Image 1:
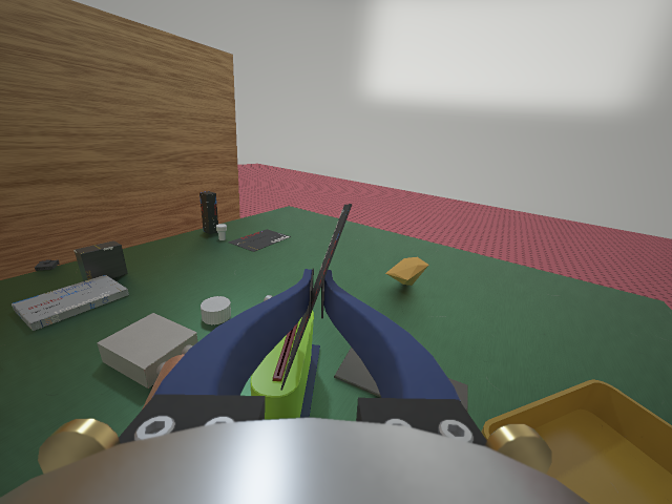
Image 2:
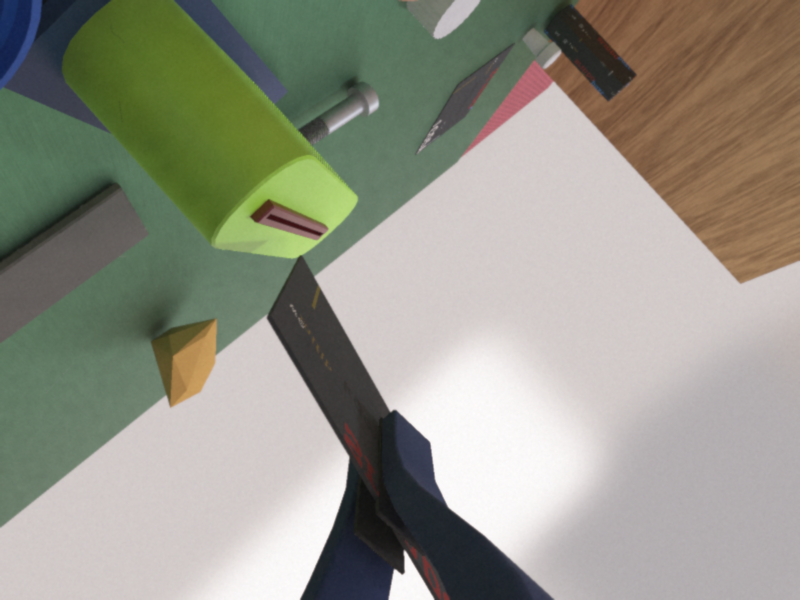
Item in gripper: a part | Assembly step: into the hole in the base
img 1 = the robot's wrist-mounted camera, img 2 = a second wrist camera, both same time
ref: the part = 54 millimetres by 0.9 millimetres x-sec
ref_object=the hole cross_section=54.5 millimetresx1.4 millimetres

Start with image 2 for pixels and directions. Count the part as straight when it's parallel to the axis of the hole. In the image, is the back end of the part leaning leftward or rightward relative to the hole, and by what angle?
Leftward, 12°
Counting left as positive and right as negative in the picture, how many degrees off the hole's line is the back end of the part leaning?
12°
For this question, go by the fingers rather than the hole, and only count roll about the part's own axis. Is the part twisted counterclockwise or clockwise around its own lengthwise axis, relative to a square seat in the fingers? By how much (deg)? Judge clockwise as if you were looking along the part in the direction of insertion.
2 deg clockwise
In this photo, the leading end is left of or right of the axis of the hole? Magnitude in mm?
9.5 mm left
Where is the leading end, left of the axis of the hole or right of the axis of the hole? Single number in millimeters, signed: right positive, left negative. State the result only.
-9.5
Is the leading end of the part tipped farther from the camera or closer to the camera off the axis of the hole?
closer
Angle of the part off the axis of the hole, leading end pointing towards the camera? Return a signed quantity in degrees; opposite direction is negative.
17
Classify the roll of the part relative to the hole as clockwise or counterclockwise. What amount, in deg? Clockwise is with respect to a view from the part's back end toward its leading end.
1 deg counterclockwise
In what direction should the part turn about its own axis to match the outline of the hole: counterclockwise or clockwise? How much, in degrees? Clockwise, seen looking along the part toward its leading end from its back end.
1 deg clockwise
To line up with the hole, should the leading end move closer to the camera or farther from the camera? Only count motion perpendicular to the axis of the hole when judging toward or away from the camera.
farther
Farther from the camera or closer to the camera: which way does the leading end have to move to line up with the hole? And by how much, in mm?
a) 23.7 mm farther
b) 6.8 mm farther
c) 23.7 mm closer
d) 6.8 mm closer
a
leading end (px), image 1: (290, 357)
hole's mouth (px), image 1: (288, 341)
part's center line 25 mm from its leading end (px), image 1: (305, 315)
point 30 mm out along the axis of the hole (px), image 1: (289, 301)
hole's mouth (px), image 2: (299, 227)
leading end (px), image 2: (287, 279)
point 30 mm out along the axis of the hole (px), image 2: (384, 321)
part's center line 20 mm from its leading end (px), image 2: (335, 362)
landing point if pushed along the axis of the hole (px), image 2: (249, 237)
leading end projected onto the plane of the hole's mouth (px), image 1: (289, 373)
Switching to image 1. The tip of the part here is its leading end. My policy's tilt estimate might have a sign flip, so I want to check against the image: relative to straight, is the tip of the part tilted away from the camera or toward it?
The tip is tilted toward the camera.
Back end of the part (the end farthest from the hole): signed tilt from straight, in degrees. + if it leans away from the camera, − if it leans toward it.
12°
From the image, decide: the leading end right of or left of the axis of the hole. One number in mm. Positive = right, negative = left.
1.3
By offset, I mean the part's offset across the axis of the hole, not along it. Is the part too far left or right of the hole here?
right
